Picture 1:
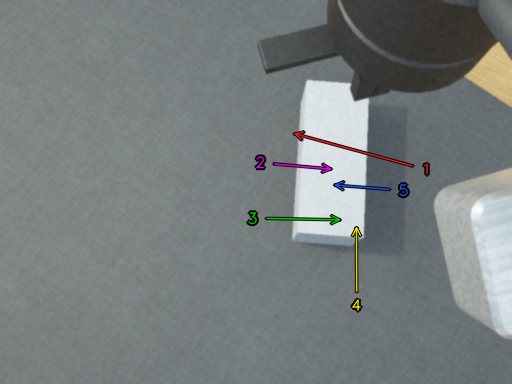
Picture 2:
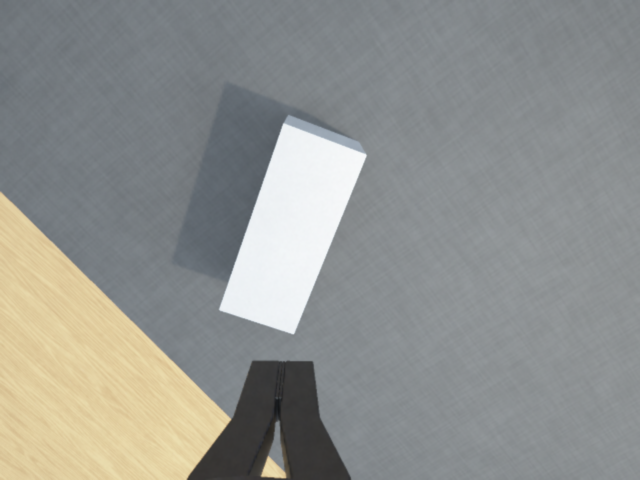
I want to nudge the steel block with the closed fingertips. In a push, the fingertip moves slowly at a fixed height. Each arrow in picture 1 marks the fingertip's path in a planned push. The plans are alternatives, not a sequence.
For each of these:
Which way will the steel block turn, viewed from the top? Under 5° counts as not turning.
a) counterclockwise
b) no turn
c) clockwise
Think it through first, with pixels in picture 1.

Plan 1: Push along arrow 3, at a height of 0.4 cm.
Center of mass: (329, 165)
Path: (266, 218) to (339, 219)
Looking along the push, its line passes 4.5 cm right of the center of mass.
Pushing on the right turns it counterclockwise.
Answer: a

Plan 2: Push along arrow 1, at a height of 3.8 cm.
Center of mass: (329, 165)
Path: (412, 165) to (294, 133)
Looking along the push, its line passes 1.7 cm right of the center of mass.
Pushing on the right turns it counterclockwise.
Answer: a
